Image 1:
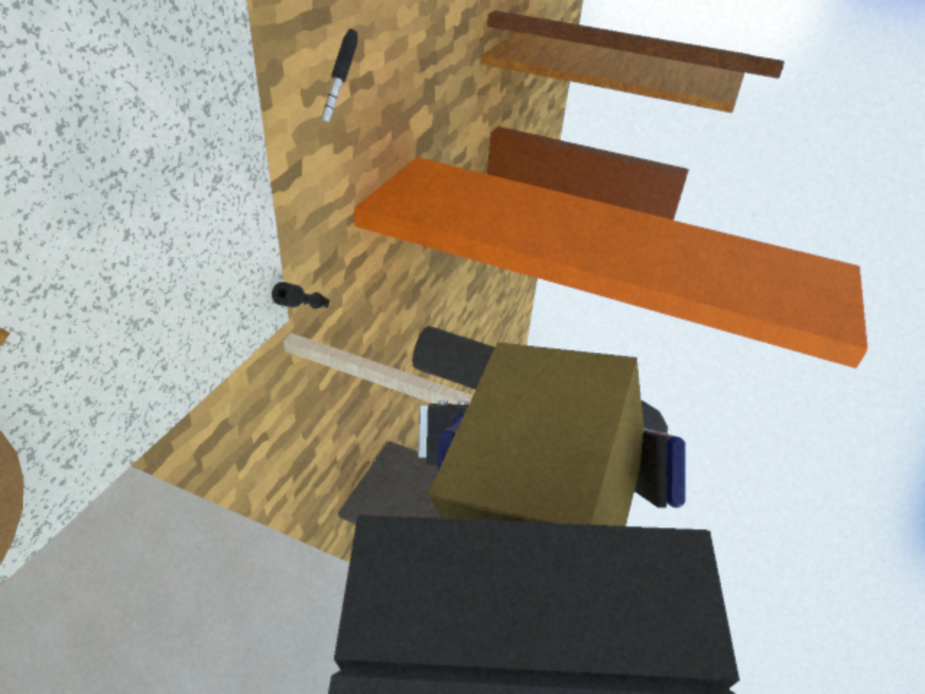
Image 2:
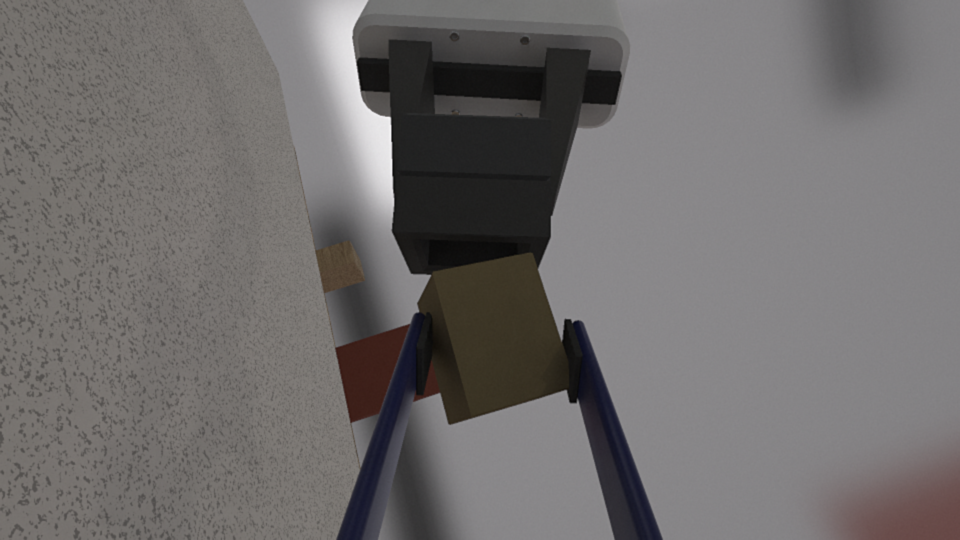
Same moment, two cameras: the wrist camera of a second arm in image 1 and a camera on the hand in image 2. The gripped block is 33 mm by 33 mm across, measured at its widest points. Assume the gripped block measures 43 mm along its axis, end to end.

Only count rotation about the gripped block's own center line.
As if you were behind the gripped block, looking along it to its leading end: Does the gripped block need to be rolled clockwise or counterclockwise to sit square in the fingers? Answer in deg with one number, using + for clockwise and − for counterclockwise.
-15

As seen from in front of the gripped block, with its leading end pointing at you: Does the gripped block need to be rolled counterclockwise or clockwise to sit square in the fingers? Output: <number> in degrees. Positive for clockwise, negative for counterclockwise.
15

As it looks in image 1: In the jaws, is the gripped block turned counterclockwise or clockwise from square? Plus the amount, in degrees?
Counterclockwise, 15 deg
